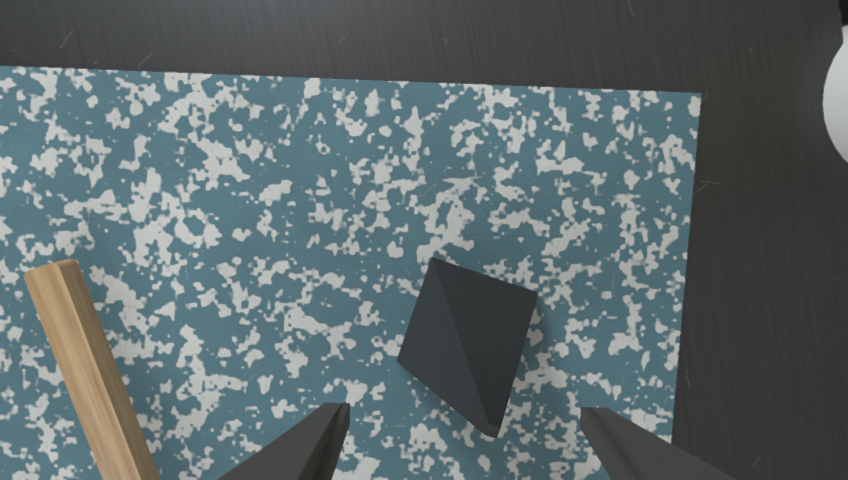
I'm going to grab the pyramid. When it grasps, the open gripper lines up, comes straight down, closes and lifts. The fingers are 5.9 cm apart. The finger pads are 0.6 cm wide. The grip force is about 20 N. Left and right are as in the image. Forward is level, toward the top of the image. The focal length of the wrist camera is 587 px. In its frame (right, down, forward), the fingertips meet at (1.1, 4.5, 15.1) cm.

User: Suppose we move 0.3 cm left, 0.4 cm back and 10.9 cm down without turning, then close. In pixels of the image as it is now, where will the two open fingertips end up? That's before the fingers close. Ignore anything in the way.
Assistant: (376, 323) and (509, 326)

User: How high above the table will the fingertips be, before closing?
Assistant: 4.9 cm

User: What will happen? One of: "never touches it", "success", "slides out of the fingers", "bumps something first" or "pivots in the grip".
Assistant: bumps something first

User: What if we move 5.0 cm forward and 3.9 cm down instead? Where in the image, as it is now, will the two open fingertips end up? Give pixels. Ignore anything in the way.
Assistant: (364, 212) and (552, 214)

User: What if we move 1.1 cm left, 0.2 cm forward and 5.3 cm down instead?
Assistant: (339, 345) and (509, 348)
